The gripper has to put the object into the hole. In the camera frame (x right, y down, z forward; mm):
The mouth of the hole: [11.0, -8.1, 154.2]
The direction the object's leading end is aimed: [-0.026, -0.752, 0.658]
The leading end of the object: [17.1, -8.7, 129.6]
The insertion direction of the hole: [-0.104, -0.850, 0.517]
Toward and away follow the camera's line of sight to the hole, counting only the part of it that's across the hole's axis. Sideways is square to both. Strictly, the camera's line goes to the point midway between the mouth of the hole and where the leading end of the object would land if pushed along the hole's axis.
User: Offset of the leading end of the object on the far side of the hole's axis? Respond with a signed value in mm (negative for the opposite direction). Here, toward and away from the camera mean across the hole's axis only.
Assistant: -20.0

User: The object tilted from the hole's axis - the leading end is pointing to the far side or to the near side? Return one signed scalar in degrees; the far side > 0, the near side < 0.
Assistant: 11

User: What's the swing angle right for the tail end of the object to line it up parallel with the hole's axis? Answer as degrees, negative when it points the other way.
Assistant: 2

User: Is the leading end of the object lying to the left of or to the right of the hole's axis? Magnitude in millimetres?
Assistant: right, 8.7 mm
